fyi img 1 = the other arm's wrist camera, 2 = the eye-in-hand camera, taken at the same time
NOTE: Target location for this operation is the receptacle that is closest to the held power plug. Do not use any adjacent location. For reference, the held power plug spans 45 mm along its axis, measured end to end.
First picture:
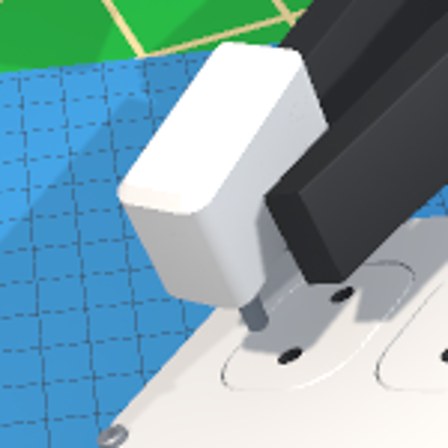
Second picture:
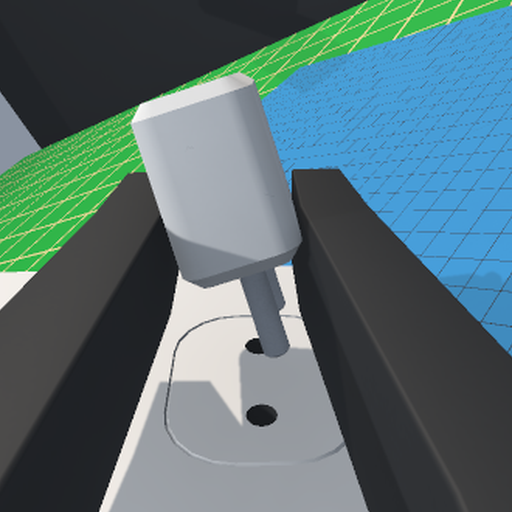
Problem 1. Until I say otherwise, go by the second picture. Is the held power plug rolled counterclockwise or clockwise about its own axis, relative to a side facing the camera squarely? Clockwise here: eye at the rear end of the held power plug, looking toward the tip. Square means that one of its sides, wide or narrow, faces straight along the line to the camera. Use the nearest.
clockwise
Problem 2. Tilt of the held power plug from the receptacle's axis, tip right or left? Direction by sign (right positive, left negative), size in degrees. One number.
+17
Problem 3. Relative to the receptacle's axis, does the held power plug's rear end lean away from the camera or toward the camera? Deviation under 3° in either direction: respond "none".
away
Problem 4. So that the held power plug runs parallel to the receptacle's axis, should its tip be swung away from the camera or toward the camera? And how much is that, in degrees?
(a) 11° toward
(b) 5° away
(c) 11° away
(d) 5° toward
c
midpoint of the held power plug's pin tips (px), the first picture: [282, 287]
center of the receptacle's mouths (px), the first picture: [316, 324]
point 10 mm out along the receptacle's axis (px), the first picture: [294, 282]
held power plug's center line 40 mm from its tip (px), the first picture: [215, 136]
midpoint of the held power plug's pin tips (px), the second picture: [276, 328]
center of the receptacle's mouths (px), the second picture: [260, 377]
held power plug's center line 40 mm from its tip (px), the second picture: [205, 113]
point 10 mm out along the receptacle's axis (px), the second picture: [259, 328]
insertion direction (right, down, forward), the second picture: [0.02, 0.97, 0.25]
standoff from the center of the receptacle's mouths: 9.5 mm
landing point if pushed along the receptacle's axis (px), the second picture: [277, 375]
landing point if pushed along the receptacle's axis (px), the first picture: [303, 327]
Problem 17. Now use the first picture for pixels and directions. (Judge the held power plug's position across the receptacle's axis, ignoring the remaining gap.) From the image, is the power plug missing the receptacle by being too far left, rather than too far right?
Yes
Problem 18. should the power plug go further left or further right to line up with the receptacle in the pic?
further right
